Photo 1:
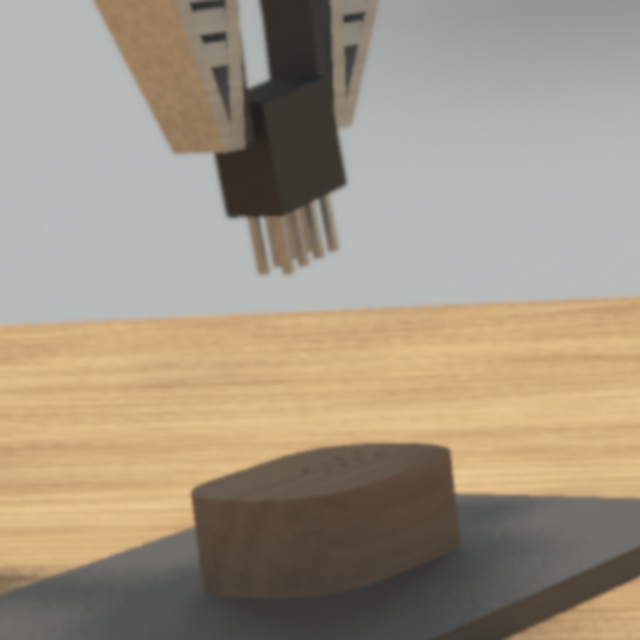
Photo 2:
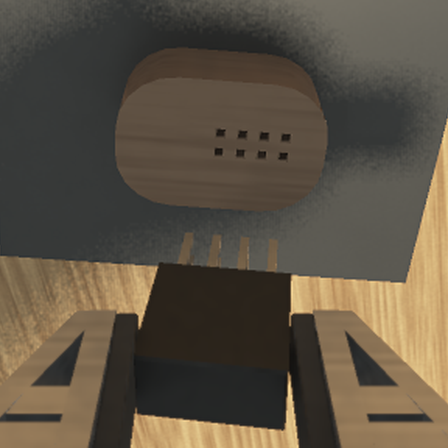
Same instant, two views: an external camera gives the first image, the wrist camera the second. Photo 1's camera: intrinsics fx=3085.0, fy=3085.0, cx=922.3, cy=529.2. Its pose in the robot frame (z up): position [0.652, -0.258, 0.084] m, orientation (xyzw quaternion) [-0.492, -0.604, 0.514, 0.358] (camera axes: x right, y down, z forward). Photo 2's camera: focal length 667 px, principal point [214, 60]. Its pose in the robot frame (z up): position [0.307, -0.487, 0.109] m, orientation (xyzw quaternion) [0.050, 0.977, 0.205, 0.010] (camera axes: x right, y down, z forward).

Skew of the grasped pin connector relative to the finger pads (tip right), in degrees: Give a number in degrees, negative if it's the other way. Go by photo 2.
7
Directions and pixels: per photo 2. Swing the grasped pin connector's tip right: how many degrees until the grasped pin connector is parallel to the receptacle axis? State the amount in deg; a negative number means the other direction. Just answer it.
-7
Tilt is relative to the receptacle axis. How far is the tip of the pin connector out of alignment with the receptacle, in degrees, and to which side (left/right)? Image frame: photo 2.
7 degrees, right
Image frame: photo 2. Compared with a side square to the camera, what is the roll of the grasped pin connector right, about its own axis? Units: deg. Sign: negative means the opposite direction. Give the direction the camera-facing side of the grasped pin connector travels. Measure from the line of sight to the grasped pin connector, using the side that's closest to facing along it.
-6
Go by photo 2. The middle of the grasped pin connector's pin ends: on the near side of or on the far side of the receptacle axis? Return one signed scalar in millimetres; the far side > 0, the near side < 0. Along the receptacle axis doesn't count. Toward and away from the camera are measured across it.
-0.4
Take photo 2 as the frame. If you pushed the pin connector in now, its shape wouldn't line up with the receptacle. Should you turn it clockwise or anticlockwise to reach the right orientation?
Turn it clockwise.
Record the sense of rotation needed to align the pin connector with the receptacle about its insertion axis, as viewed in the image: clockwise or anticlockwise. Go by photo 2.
clockwise
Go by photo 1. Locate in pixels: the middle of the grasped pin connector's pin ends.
[299, 262]
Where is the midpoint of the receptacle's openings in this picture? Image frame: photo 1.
[341, 461]
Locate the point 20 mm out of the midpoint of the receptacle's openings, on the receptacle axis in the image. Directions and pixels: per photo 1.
[323, 303]
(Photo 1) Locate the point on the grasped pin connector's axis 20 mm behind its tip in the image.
[268, 100]
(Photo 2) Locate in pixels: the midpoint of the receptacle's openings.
[252, 145]
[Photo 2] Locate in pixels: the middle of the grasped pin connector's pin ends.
[231, 250]
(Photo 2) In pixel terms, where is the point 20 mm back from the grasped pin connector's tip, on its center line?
[210, 384]
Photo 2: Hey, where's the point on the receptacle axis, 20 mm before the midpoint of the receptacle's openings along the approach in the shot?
[260, 223]
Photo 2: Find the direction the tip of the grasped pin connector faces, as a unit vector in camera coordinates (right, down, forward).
[0.12, -0.40, 0.91]
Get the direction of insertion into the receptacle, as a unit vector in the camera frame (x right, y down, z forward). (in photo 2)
[0.00, -0.40, 0.92]
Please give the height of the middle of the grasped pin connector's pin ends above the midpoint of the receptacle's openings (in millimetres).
25.7 mm
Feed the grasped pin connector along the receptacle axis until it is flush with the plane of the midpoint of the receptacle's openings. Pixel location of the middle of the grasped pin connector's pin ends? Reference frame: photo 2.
[227, 144]
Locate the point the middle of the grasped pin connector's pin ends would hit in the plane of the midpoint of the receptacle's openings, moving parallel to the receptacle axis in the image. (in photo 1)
[323, 468]
